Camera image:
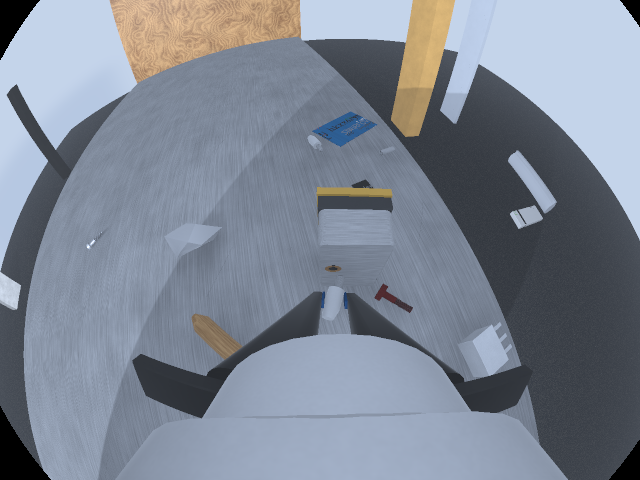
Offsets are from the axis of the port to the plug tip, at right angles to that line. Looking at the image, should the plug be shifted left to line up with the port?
Yes

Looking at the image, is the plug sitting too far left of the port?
No

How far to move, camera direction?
9 mm toward the camera.

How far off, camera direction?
9 mm too far from the camera.

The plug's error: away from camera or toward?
Away from the camera.

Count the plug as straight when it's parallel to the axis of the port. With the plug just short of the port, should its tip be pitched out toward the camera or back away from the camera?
Out toward the camera

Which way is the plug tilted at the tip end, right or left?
Right

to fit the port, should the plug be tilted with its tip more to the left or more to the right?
left
